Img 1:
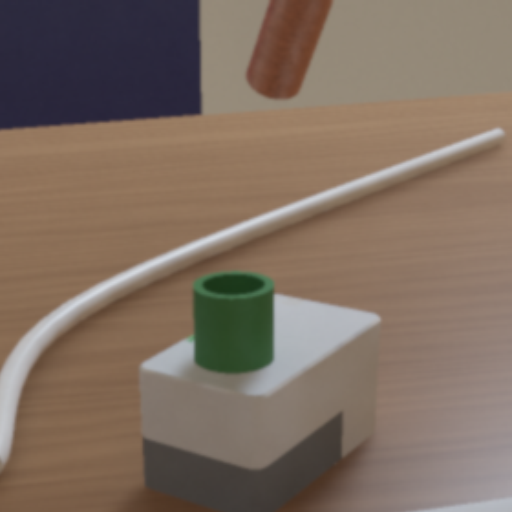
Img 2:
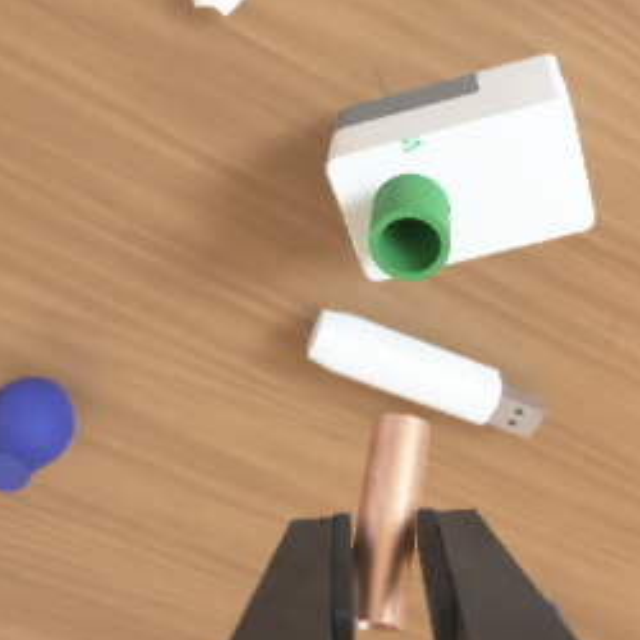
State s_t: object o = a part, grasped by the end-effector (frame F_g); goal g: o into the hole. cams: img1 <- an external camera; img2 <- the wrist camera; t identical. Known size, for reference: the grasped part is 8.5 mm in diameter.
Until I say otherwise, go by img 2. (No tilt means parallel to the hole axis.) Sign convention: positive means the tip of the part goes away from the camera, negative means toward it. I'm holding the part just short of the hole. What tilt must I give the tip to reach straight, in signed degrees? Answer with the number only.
32
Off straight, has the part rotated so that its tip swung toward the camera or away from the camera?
Toward the camera
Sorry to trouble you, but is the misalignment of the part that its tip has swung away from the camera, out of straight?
No
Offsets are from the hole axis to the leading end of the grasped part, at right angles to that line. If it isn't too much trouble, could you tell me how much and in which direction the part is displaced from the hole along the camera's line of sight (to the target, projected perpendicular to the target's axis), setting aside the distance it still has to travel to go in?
10 mm away from the camera
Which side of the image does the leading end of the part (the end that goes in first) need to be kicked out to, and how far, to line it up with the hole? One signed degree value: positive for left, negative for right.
5°
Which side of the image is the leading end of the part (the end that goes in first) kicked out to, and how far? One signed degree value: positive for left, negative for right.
-5°
